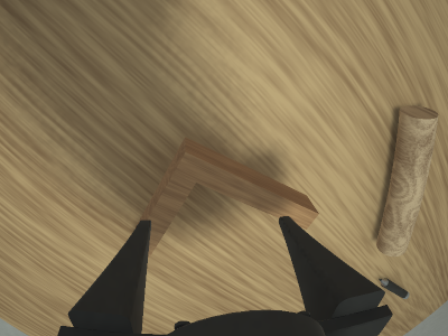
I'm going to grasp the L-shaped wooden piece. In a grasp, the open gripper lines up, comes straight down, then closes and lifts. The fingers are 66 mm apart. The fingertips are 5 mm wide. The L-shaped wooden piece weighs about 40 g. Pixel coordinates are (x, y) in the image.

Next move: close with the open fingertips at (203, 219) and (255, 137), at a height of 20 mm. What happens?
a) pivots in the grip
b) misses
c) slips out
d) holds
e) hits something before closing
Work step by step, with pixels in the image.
Way in: clear.
The fingers overlap it by 5 mm from their tips.
Width at the pads: 14 mm
Once gripped, the pads press on it head-on.
Weight: about 40 g
Center of mass: (213, 196), 18 mm horizontally from the middle of where it's gripped
The pads can hold that.
Answer: d
